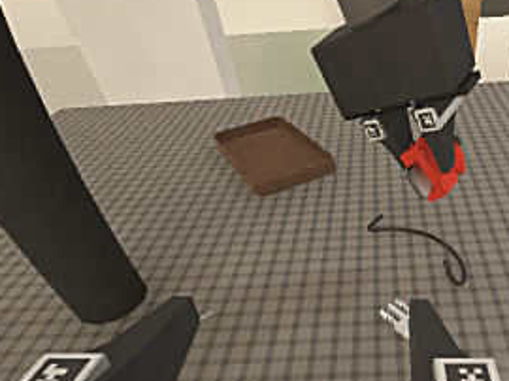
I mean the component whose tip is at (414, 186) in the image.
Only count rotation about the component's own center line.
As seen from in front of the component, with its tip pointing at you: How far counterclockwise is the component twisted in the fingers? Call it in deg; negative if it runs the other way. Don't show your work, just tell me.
+19
